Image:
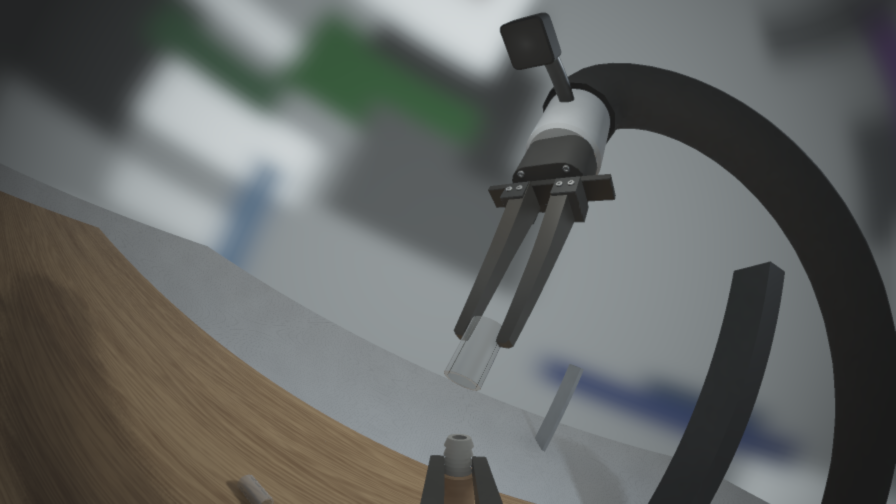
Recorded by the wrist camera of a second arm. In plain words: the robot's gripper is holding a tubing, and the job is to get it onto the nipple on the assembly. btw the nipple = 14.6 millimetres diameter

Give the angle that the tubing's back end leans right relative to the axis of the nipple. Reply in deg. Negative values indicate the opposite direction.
23

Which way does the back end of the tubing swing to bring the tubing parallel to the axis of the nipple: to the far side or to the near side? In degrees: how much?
Near side, 25°

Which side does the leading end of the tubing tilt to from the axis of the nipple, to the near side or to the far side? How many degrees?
Near side, 25°
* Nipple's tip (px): (459, 437)
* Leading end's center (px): (461, 381)
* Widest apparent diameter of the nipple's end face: 24 px
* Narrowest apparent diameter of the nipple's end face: 7 px
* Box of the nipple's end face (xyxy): [447, 433, 471, 440]
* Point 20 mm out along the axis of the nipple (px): (461, 398)
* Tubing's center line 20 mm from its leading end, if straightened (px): (463, 339)
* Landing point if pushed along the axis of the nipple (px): (458, 438)
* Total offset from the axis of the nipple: 2 mm
